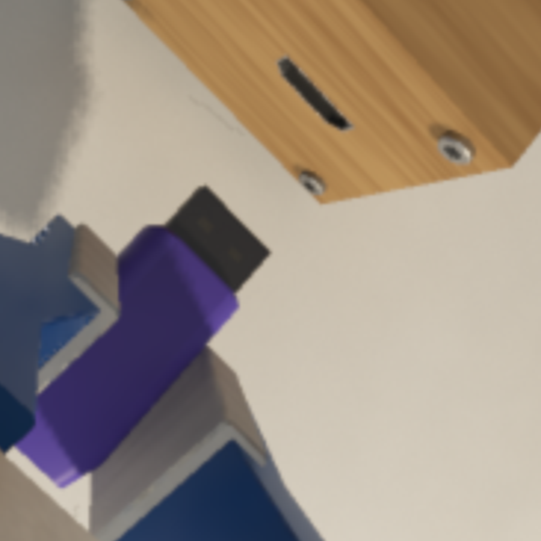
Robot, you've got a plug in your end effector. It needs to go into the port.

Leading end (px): (233, 219)
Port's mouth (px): (312, 95)
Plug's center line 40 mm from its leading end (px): (47, 427)
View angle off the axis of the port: 63 deg
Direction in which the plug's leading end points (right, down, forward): [0.66, -0.72, 0.19]
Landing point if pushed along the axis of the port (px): (330, 106)

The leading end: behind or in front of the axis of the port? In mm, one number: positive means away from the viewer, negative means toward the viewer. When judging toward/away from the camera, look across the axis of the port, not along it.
-1

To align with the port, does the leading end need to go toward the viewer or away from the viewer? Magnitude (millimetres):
Away, 1 mm

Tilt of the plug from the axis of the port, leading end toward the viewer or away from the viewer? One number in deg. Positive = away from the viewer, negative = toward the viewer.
-1
